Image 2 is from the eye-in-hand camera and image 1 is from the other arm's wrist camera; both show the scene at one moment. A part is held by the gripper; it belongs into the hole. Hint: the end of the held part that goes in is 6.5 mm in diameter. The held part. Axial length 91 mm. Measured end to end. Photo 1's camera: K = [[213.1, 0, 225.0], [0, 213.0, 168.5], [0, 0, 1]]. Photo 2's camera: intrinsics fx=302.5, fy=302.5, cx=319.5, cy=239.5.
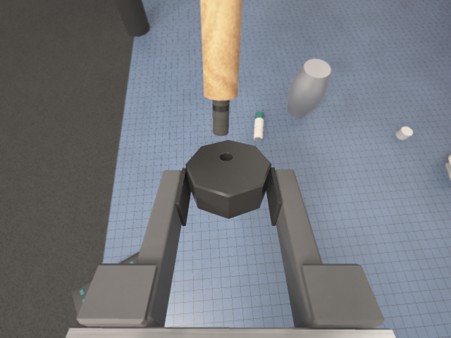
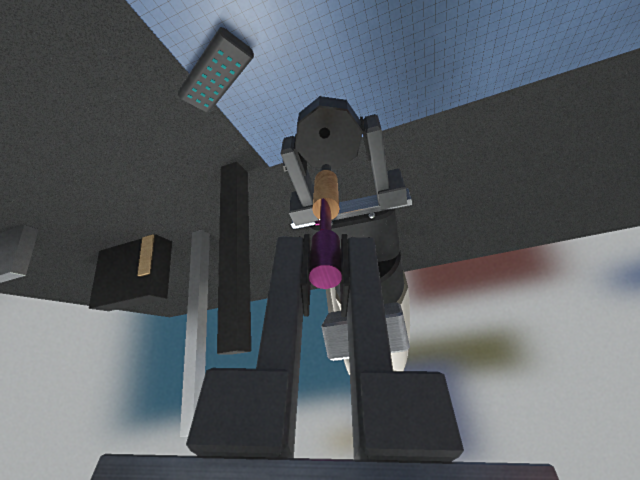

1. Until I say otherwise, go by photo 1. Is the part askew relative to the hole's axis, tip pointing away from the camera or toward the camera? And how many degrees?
Toward, 6 degrees
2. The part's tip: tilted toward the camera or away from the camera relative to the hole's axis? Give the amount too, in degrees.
Toward, 6 degrees
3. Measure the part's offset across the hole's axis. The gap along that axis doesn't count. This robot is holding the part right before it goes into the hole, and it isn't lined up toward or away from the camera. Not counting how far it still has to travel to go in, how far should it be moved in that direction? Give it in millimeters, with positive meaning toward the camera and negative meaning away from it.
-11.8 mm
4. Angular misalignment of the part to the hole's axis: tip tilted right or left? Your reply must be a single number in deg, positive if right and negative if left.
-2
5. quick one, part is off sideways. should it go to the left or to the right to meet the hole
to the right
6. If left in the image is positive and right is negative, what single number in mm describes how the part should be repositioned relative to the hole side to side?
-2.3 mm
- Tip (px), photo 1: [220, 132]
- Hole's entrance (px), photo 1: [226, 156]
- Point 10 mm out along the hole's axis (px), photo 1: [226, 140]
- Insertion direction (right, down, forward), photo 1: [0.01, 0.75, 0.66]
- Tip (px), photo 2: [326, 169]
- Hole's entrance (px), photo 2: [324, 133]
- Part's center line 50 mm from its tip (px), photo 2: [325, 214]
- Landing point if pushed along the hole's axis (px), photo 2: [326, 151]
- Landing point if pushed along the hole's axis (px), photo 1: [222, 171]
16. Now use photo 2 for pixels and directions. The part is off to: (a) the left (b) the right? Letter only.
b
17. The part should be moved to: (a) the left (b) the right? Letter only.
a
